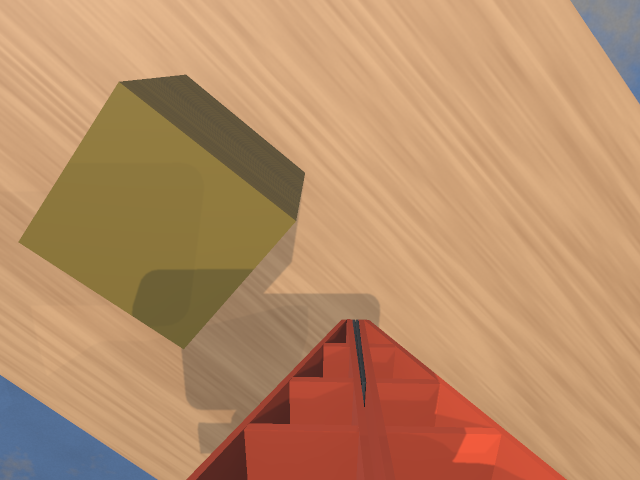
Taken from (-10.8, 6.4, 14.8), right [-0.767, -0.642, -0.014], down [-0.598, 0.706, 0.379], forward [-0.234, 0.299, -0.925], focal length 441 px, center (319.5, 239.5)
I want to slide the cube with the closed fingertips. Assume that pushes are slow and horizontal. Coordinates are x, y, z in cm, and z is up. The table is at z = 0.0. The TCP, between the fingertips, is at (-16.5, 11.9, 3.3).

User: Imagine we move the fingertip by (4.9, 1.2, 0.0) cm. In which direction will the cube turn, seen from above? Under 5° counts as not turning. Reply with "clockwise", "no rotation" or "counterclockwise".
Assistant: clockwise

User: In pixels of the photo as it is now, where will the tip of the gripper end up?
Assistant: (200, 270)

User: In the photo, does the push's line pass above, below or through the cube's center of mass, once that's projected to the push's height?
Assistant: Below it

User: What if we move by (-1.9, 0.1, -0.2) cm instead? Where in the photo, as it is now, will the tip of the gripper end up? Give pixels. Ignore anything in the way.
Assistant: (395, 369)

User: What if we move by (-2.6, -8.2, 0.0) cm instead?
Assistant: (632, 195)

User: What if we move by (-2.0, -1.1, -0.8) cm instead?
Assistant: (421, 333)
